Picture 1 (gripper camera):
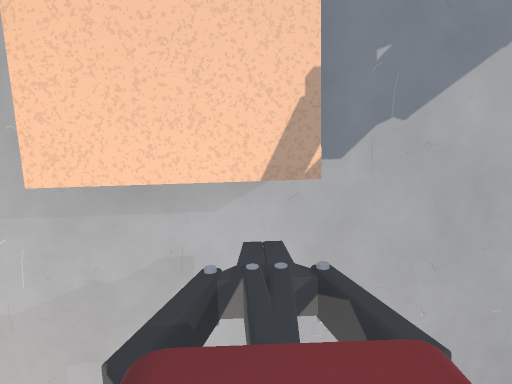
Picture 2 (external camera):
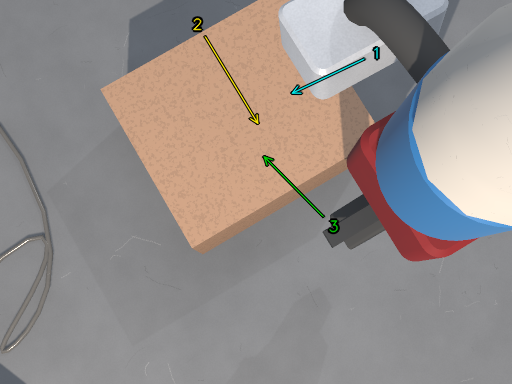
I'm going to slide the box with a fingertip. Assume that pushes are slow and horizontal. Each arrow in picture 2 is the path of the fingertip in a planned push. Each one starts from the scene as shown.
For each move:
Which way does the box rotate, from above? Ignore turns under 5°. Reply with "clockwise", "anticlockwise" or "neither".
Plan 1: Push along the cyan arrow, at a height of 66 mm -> neither
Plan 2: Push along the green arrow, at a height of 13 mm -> neither
